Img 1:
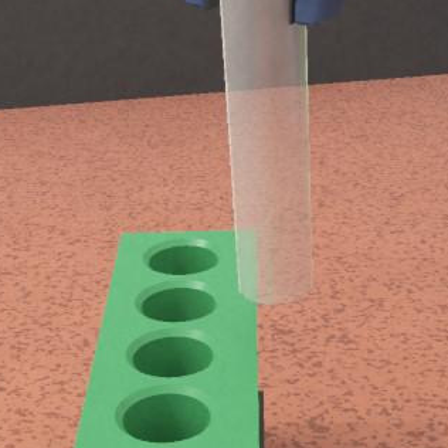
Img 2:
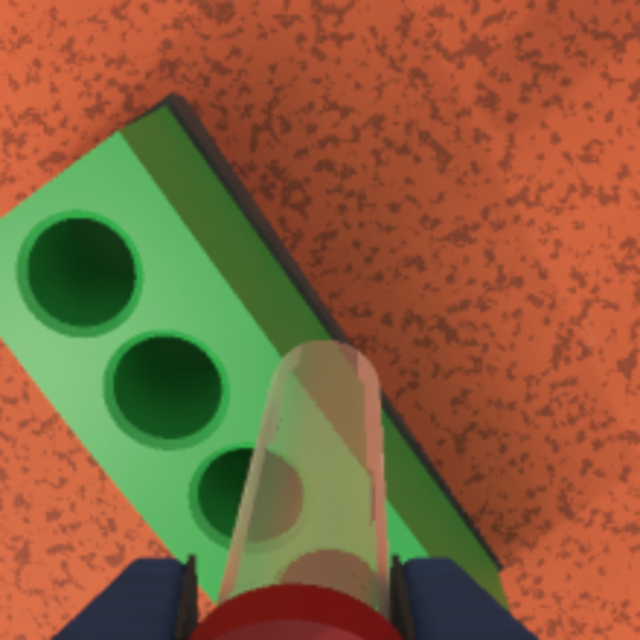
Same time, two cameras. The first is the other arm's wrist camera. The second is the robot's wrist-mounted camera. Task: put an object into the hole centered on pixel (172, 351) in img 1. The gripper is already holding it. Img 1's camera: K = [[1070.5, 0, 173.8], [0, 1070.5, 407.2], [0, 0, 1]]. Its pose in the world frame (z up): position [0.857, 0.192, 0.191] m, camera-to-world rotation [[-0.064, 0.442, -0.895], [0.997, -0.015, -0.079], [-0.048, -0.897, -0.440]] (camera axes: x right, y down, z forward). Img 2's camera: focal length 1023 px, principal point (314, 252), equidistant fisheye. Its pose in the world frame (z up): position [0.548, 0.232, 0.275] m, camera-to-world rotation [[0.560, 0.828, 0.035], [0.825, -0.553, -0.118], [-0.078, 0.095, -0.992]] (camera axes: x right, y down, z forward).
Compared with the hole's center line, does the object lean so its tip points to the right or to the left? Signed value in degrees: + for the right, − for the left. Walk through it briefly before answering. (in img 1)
Tip at (275, 290)
50 mm back along its center line: (267, 111)
If it were straight, that would be at (275, 112)
The difference has a component of 7.2 px to the left
At about 4.01 px/mm, that's 7.2 / 4.01 = 1.8 mm
Its rear end leans asin(1.8 / 50) = 2° that way, so its tip points to the right
So: 2
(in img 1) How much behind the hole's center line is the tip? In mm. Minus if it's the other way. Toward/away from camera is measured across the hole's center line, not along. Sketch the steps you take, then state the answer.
Img 1: tip at (275, 290), hole at (172, 351)
Img 2: tip at (325, 389), hole at (250, 499)
Let g be the gap along the axis, d the offset away from img 1's camera, and s the offset to the right in img 1
s ≈ 28.8 mm
In img 1 it looks 15.0 mm out along the axis: 0.85 g + 0.52 d - 0.03 s = 15.0
In img 2 it looks -22.0 mm out along the axis: 0.45 g - 0.64 d - 0.62 s = -22.0
Solving: g = 10.3 mm, d = 13.7 mm
So: 13.7
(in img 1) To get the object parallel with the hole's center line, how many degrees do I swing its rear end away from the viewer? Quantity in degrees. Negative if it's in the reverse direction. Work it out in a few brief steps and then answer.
If it were straight, the object would be seen about 62° from end-on
It's seen about 63° from end-on
Its rear end leans 63 - 62 = 1° away from the viewer, so its tip points toward the viewer
So: -1
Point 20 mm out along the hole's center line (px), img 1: (168, 286)
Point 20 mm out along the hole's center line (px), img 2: (244, 546)
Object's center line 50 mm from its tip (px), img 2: (313, 510)
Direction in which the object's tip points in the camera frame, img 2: [0.04, -0.21, 0.98]
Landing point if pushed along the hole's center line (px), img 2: (324, 371)
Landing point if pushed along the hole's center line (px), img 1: (276, 322)
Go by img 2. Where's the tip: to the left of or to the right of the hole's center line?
Right
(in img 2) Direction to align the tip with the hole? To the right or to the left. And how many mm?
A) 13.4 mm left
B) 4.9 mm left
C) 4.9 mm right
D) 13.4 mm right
A
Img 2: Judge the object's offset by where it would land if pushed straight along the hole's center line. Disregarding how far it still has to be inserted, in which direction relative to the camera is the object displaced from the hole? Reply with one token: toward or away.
toward
